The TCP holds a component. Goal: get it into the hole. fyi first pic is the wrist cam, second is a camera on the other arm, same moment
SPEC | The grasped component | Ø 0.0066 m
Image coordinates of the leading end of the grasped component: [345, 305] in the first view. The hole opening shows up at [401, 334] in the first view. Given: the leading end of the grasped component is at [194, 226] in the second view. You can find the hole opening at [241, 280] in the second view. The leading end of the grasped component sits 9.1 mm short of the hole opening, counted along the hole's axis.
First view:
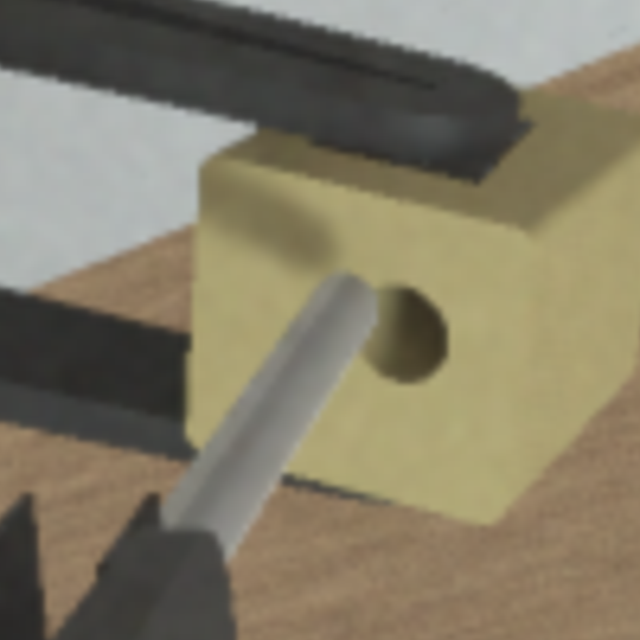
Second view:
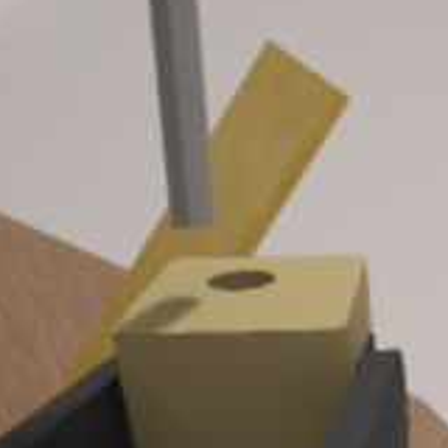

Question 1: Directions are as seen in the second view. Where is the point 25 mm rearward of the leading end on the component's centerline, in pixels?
[177, 44]
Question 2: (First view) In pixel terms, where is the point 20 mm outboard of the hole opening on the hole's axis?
[322, 398]
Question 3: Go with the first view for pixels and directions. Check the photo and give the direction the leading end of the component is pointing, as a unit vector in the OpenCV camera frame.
[0.11, -0.52, 0.85]
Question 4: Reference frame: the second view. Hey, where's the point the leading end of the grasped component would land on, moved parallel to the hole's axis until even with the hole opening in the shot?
[203, 286]
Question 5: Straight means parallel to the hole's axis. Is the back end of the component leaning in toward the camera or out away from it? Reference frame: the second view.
away
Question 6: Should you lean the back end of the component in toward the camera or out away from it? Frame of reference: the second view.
toward
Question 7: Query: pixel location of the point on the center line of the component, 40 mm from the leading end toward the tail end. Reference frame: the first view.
[237, 469]
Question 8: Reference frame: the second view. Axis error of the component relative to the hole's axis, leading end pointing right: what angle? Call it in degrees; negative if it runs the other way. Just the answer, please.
-3
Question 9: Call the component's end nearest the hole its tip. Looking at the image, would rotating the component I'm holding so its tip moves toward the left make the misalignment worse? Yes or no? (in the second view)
Yes
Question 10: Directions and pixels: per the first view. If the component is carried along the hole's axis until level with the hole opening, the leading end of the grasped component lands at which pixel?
[381, 278]
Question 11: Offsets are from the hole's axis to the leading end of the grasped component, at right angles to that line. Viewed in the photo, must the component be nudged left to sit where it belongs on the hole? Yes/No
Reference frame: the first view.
No
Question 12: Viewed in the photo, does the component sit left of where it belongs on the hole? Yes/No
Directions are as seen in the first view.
Yes
